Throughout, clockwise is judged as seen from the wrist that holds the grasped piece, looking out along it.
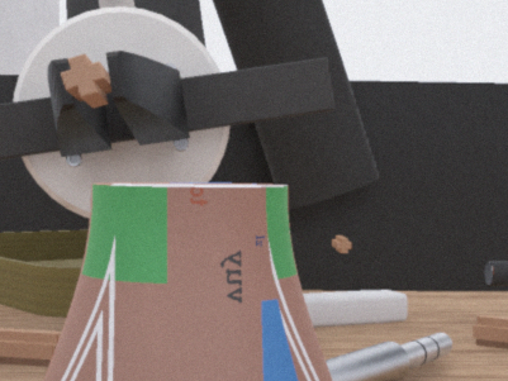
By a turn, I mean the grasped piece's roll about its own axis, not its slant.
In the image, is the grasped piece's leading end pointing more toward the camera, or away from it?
Toward
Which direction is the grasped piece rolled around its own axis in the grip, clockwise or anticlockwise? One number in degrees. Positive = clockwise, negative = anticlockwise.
9
